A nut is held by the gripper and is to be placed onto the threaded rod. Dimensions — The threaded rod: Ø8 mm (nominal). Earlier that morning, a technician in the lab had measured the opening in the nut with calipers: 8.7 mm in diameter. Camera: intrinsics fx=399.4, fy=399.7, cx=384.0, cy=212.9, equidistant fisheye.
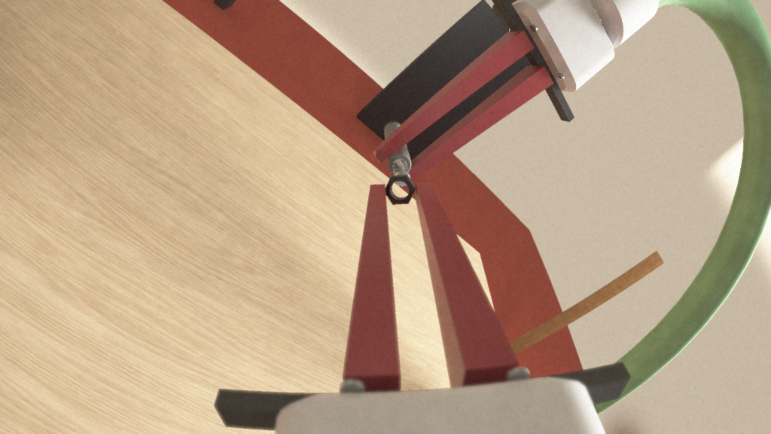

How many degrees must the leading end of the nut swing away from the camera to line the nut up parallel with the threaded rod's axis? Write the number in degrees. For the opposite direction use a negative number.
-17

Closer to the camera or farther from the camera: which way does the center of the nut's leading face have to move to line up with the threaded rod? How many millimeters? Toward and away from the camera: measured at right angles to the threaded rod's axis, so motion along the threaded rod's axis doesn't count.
Farther, 0.3 mm
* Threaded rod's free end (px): [402, 179]
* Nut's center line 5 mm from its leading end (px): [399, 190]
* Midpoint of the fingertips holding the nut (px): [400, 189]
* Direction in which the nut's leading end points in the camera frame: [0.16, -0.21, 0.96]
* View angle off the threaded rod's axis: 23°
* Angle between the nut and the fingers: 20°
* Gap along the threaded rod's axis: 11.2 mm
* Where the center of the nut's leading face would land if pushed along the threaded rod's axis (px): [399, 179]
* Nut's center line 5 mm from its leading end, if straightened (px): [401, 192]
